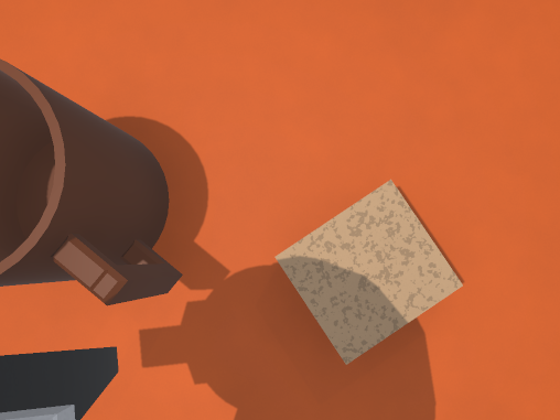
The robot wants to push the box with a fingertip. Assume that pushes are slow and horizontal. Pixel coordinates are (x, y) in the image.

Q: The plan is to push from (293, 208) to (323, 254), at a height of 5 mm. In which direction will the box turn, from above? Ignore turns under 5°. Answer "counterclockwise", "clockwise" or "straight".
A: counterclockwise
